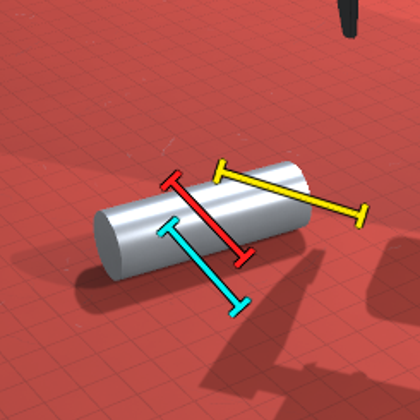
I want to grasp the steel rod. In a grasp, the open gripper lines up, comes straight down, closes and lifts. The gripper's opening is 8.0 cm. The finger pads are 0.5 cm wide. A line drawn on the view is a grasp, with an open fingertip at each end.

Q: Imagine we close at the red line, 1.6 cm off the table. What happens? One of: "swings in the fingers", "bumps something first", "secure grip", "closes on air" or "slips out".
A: secure grip
